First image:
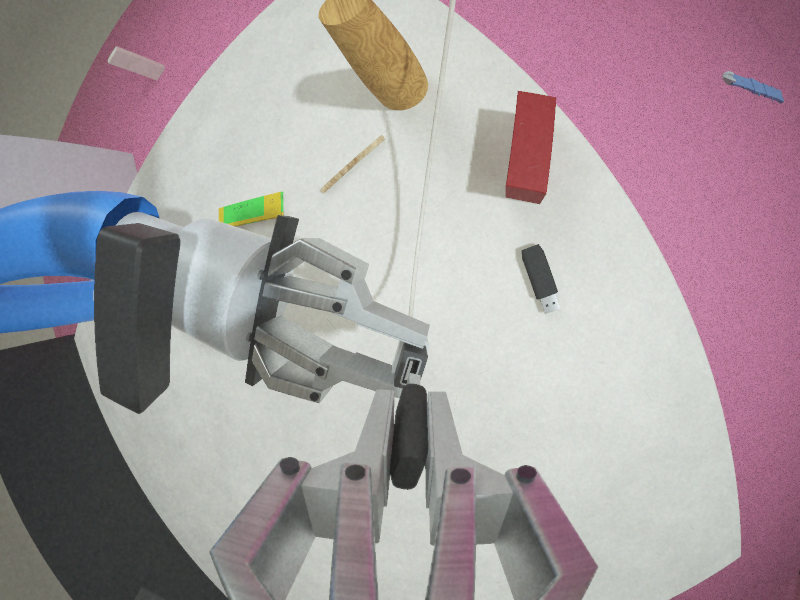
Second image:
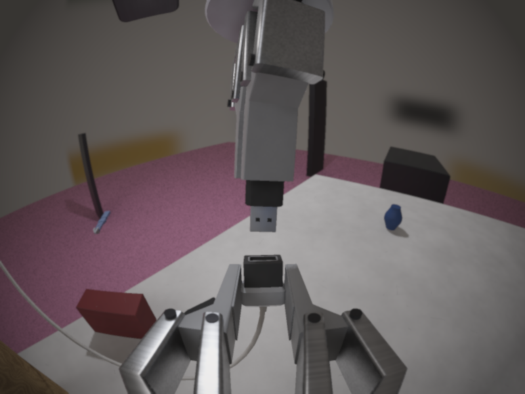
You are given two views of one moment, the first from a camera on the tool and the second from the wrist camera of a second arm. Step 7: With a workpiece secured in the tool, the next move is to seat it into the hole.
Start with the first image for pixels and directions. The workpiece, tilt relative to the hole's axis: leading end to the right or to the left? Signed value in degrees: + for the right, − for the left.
2
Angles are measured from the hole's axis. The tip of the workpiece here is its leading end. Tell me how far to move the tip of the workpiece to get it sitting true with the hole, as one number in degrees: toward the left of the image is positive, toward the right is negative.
2°
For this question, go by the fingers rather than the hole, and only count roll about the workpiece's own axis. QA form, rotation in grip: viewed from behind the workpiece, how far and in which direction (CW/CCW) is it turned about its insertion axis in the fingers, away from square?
13° CW
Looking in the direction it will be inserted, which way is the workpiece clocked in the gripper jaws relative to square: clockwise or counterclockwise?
Clockwise
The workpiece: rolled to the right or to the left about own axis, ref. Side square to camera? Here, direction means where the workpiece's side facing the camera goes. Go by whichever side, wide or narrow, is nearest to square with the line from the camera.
right
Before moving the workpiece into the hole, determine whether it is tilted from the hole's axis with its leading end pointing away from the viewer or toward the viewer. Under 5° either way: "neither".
neither
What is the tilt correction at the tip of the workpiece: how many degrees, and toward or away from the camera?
2° away from the camera
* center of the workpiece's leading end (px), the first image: (411, 386)
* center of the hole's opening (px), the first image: (410, 372)
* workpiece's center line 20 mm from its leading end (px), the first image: (410, 414)
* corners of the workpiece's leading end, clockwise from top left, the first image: (409, 372), (420, 375), (412, 399), (402, 397)
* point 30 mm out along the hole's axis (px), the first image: (412, 407)
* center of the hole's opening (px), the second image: (262, 258)
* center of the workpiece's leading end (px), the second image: (262, 230)
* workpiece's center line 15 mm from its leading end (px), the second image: (264, 198)
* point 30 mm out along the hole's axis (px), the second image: (262, 195)
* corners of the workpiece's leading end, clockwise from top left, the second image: (249, 229), (274, 229), (276, 232), (249, 231)
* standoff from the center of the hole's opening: 14 mm
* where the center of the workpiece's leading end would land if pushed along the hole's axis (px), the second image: (262, 258)
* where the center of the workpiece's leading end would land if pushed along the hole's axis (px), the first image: (410, 372)
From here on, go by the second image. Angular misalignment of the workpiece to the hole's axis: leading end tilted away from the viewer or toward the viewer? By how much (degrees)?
1° away
